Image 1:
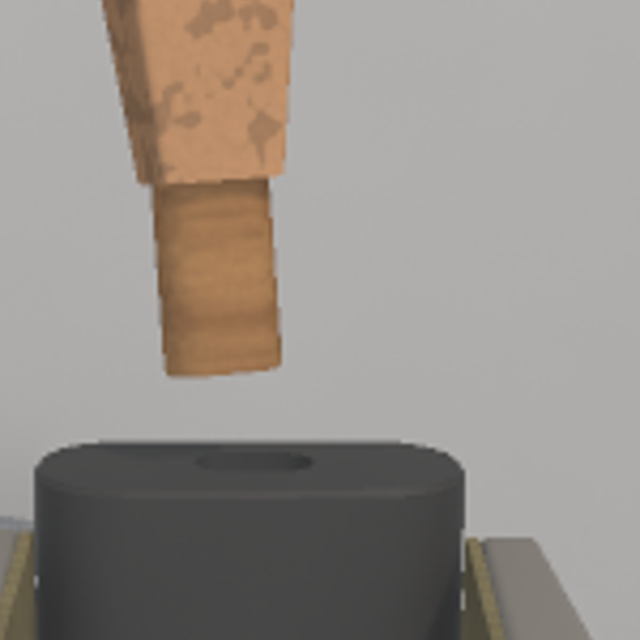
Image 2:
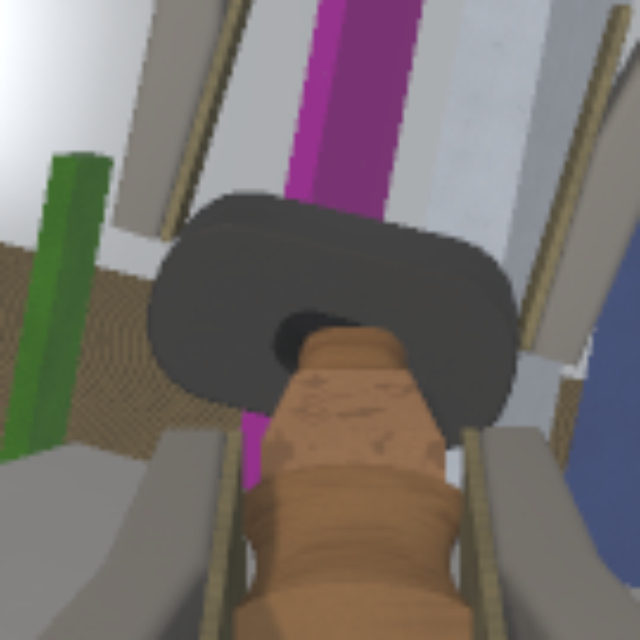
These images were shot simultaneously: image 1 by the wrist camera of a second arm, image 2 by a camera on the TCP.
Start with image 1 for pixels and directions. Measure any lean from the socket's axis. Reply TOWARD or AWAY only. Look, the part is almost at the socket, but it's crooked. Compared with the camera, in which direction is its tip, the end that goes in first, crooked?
TOWARD

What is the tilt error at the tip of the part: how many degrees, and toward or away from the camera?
5° toward the camera

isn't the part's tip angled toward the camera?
yes

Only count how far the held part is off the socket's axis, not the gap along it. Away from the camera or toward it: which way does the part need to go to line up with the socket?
away

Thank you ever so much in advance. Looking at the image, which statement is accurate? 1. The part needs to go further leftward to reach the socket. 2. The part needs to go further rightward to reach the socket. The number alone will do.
2

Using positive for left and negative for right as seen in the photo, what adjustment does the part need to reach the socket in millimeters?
-2.4 mm

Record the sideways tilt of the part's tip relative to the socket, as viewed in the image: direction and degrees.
Right, 5°

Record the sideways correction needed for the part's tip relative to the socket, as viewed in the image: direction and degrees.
Left, 5°

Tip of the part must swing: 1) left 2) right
1
